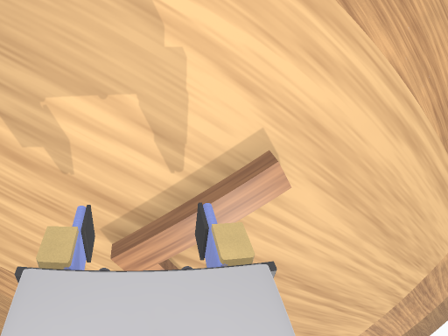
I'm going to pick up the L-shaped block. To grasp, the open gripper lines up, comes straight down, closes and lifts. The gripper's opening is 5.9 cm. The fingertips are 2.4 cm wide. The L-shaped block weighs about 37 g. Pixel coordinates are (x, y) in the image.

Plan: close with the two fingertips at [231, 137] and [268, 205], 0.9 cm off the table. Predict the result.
It's held firmly, and lifts cleanly.
